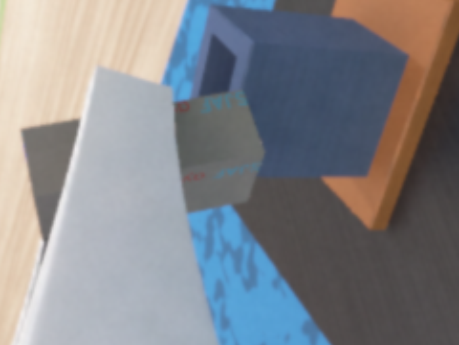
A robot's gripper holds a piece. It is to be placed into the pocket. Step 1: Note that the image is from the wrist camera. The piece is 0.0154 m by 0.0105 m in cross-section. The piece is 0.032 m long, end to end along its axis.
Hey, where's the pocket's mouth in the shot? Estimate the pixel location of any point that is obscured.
(214, 88)

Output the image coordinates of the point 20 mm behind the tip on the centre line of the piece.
(113, 173)

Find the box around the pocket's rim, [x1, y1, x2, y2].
[193, 32, 237, 145]

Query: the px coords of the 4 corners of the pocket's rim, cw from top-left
(212, 32), (237, 56), (215, 145), (193, 116)

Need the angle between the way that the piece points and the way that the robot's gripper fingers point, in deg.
74.7

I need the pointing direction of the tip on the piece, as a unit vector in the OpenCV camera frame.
[0.96, -0.19, 0.19]

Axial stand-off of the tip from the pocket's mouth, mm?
4 mm

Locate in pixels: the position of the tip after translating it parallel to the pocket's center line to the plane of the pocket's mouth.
(270, 148)

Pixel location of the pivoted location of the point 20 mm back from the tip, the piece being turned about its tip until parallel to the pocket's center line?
(116, 144)

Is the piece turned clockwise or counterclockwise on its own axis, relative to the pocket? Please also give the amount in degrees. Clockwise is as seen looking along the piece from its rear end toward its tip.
30.9° clockwise

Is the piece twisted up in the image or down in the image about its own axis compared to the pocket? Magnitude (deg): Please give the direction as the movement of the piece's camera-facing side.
30.9° down

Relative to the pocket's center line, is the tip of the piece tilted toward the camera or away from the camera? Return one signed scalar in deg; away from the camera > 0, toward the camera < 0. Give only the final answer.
-10.1

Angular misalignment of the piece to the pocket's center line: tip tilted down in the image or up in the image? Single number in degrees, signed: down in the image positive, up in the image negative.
-12.1

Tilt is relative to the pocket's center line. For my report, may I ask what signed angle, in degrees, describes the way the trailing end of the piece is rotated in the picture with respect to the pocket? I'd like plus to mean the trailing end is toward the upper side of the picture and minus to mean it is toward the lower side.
-12.1°

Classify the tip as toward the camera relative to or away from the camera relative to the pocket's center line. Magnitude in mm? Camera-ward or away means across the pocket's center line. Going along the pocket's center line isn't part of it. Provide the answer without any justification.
21 mm toward

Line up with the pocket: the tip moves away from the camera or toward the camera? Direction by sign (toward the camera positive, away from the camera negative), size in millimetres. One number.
-21

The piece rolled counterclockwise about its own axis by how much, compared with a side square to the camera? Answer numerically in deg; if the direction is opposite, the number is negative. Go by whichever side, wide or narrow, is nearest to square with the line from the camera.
27.5

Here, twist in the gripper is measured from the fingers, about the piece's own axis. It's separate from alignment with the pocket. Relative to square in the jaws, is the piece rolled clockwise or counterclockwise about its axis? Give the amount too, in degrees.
18.1° clockwise
